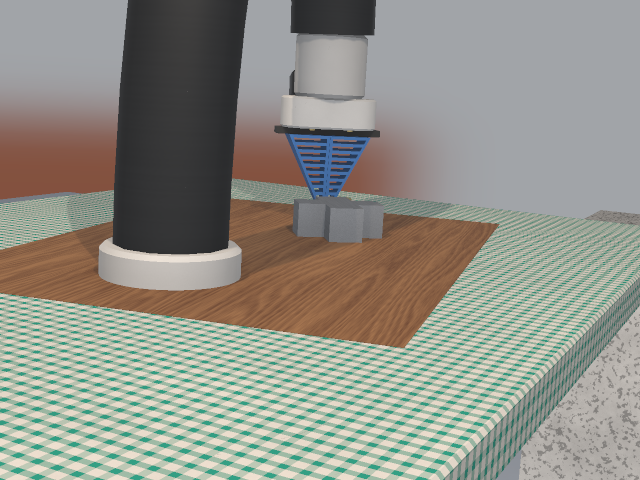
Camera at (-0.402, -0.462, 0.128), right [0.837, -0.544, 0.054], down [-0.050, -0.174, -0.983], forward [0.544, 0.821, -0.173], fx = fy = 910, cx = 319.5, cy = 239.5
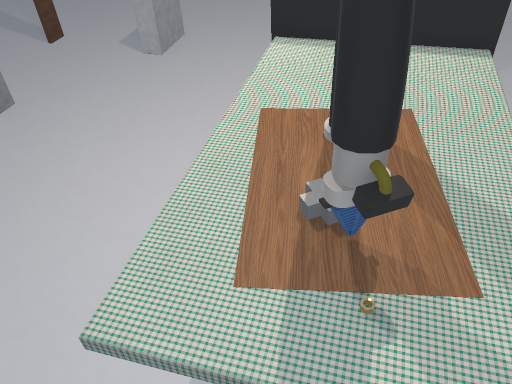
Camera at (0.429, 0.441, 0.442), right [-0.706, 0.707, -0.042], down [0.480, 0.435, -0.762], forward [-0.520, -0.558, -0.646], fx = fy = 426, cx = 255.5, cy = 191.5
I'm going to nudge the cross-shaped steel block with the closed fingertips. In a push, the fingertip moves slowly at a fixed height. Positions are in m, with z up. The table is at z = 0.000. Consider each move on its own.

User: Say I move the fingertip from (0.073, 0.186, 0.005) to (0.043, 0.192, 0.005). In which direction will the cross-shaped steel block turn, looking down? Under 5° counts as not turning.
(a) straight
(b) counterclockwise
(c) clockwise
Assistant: b

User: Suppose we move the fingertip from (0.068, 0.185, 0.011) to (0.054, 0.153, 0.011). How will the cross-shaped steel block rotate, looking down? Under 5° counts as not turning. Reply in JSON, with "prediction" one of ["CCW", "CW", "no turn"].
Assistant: {"prediction": "CW"}

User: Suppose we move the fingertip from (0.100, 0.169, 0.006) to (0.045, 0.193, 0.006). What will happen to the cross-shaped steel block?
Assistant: It slides, and turns counterclockwise by about 30° (seen from above).

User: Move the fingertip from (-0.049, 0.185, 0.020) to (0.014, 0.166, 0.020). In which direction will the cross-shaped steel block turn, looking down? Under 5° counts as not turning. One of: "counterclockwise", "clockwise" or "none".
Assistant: none

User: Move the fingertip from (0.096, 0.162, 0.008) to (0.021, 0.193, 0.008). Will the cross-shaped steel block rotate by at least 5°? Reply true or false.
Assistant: true
